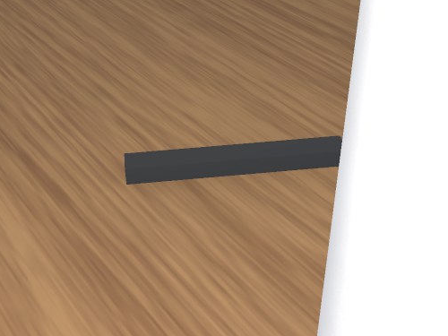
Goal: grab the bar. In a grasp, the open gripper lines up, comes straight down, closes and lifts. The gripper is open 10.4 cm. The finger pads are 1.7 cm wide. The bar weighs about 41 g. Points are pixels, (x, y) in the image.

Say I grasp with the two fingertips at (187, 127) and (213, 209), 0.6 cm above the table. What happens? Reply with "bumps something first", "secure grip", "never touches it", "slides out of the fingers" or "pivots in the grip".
secure grip
